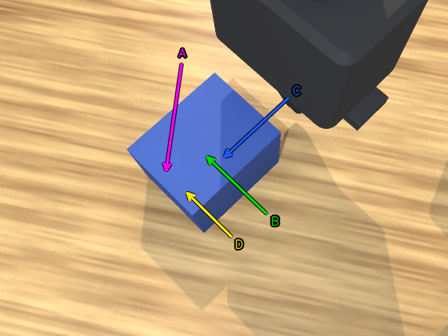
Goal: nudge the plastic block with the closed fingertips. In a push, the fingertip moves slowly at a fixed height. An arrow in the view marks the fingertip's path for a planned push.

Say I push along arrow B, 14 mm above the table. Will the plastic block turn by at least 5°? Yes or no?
No
